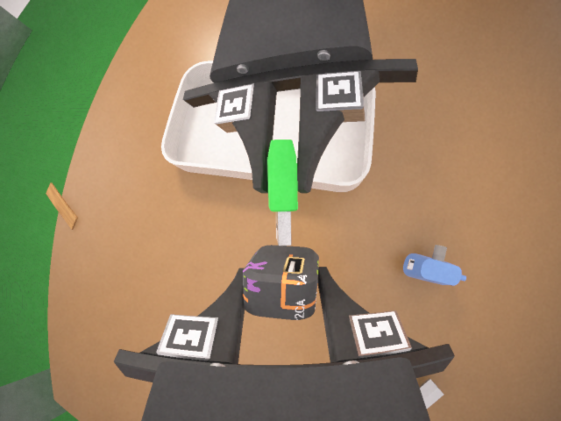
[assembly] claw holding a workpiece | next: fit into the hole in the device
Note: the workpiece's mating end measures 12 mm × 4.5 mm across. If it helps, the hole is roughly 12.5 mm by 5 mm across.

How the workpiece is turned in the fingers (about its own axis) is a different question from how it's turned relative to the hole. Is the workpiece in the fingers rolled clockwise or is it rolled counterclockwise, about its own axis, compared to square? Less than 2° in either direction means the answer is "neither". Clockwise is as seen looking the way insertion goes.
counterclockwise

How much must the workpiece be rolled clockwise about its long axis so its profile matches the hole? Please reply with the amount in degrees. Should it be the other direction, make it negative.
13

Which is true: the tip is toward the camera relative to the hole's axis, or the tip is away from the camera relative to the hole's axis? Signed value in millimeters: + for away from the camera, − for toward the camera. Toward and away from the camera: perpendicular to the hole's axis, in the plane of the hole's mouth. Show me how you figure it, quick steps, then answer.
Tip at (283, 241), hole at (294, 264)
Gap along the axis ≈ 6.8 mm
Pushed straight in, it lands at (282, 259)
Its miss has a component of 5.4 px away from the camera
Scale that way ≈ 1.07 px/mm
Offset = 5.4 / 1.07 = 5.0 mm
Answer: 5.0

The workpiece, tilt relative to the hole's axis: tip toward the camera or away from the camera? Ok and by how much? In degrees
5° toward

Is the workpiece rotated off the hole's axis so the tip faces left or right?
right

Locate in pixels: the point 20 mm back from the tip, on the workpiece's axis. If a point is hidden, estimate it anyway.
(282, 186)

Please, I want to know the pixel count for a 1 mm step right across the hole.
2.8

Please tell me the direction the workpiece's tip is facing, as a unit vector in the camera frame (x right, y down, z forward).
[0.03, 0.99, 0.11]

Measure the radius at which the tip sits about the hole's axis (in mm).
6.5
